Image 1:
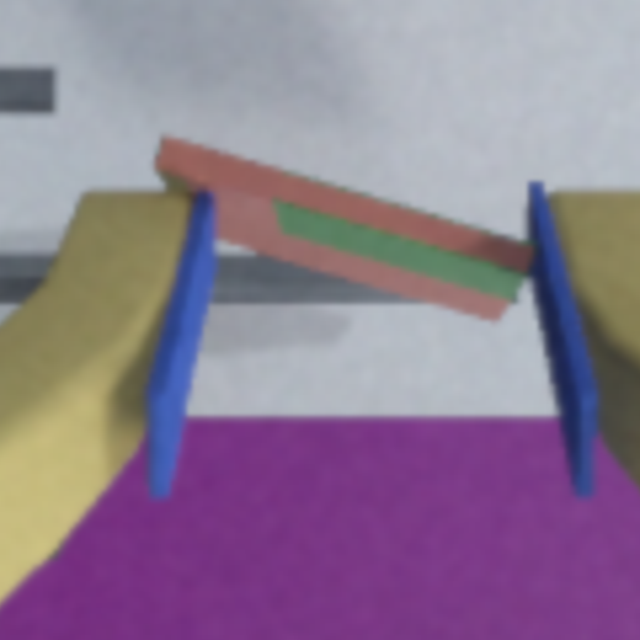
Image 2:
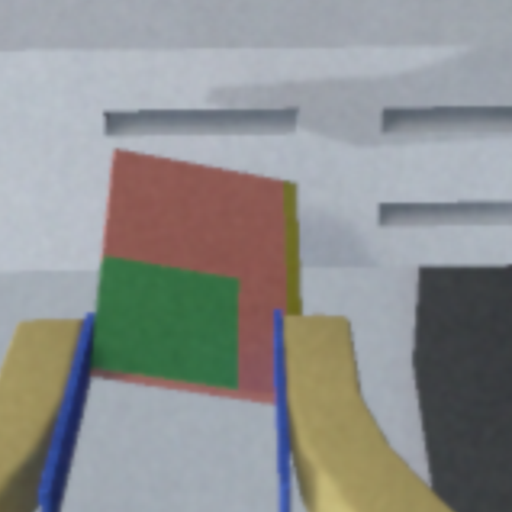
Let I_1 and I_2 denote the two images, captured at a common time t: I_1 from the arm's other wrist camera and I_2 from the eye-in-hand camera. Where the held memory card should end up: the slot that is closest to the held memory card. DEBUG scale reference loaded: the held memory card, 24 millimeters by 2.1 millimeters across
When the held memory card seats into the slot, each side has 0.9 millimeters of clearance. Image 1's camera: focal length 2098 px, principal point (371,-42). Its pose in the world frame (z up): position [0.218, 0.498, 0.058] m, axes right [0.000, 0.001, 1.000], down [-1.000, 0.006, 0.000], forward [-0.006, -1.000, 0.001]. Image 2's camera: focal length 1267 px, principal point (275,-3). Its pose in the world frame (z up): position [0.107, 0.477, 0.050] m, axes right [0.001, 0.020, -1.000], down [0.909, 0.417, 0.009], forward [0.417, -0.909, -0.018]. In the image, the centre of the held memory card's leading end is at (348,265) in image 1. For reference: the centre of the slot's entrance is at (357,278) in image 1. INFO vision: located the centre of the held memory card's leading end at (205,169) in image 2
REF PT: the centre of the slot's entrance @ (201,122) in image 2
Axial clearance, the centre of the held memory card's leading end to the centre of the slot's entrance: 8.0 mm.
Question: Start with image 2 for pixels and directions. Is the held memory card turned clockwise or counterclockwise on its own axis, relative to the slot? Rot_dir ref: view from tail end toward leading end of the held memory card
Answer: clockwise

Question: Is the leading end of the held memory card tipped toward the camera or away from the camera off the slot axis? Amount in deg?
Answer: toward, 15°

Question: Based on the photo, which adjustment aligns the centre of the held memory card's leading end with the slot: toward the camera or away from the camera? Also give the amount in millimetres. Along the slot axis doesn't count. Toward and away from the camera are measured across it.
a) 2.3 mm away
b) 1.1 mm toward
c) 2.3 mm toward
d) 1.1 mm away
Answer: c

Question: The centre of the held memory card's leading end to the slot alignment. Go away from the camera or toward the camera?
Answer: toward

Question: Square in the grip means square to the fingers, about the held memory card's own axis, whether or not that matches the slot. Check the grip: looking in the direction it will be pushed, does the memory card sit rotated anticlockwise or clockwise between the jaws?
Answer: It sits rotated clockwise between the jaws.
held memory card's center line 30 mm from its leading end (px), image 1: (344,209)
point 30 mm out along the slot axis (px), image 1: (355,351)
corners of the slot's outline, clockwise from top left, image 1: (195,254), (519,254), (519,303), (195,303)
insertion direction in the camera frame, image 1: [0.00, -0.01, 1.00]
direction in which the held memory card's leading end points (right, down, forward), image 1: [0.00, 0.26, 0.97]
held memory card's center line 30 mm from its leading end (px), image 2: (198,373)
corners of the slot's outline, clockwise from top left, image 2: (103,110), (298,108), (298,134), (105,136)
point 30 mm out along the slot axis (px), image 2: (192,258)
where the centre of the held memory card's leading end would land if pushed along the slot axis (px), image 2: (206,137)
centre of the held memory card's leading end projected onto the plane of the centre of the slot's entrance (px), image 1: (349,249)
